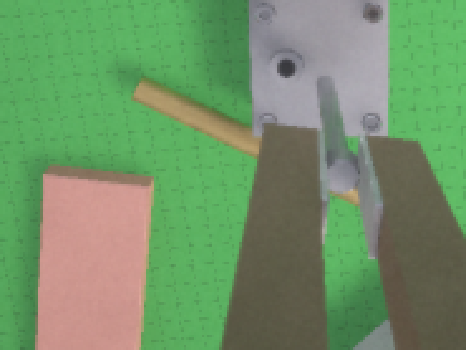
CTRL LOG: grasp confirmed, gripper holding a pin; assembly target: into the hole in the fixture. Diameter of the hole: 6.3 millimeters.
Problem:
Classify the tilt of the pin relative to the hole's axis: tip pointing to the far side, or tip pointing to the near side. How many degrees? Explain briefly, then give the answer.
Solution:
If it were straight, the pin would be seen about 26° from end-on
It's seen about 27° from end-on
Its back end leans 27 - 26 = 1° to the far side, so its tip points to the near side
=> 1° to the near side
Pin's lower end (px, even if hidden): [325, 82]
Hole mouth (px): [286, 68]
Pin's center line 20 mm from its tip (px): [330, 115]
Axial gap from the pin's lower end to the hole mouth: 4.2 mm
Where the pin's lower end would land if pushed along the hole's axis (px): [325, 76]
